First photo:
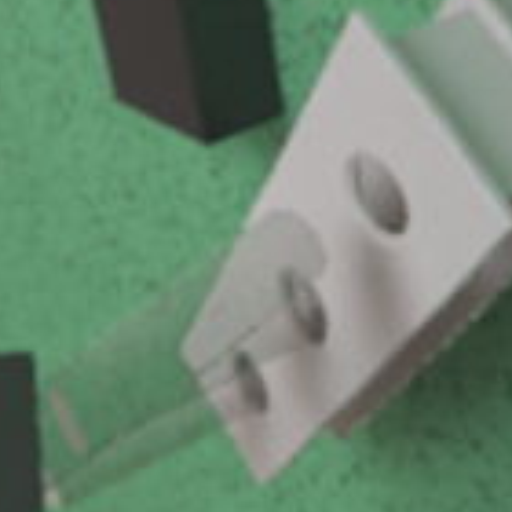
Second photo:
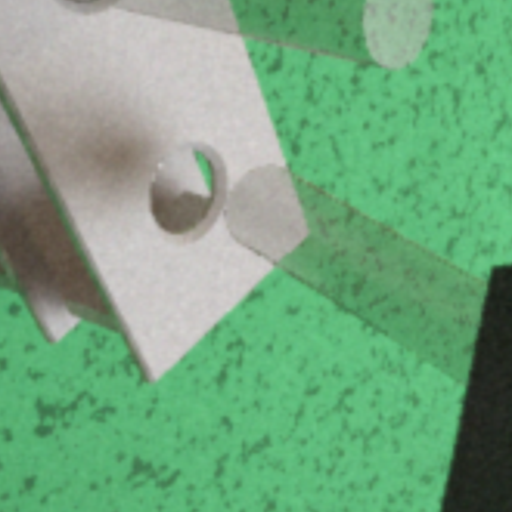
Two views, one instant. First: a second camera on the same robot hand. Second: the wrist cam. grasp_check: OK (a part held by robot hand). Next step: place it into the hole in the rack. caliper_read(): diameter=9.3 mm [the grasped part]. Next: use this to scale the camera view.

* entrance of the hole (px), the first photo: (375, 200)
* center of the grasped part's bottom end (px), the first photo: (298, 242)
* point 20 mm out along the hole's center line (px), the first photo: (235, 267)
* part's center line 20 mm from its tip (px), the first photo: (171, 339)
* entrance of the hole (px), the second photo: (189, 193)
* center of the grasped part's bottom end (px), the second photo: (257, 202)
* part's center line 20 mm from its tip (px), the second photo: (384, 278)
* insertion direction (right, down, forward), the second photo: [-0.86, -0.25, 0.45]
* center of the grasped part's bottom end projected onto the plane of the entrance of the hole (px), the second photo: (184, 180)
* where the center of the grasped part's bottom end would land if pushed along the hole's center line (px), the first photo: (370, 207)
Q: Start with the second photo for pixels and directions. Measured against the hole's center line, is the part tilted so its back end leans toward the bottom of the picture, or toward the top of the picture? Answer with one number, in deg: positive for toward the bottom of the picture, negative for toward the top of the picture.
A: 10.4
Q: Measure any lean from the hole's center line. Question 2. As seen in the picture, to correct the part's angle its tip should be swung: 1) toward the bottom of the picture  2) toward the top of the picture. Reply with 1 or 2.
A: 1
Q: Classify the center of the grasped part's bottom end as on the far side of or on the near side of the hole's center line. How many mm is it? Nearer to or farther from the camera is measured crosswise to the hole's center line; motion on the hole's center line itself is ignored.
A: 1.4 mm to the near side
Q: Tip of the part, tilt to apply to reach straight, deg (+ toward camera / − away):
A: 5.3°
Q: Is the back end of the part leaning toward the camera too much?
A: Yes
